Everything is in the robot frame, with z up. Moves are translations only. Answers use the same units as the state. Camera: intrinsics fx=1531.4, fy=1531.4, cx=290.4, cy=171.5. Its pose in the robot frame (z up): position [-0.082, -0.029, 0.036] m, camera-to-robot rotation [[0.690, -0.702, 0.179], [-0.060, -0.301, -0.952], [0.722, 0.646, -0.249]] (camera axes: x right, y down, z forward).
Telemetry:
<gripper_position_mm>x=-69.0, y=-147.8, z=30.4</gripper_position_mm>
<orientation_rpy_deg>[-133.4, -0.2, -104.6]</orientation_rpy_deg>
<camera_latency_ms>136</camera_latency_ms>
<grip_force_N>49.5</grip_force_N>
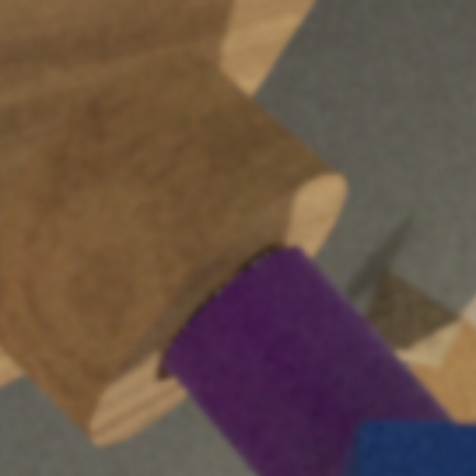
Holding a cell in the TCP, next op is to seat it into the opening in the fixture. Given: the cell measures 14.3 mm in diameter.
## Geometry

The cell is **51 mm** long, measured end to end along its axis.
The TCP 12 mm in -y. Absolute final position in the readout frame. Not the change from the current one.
x=-69.0, y=-159.8, z=30.4
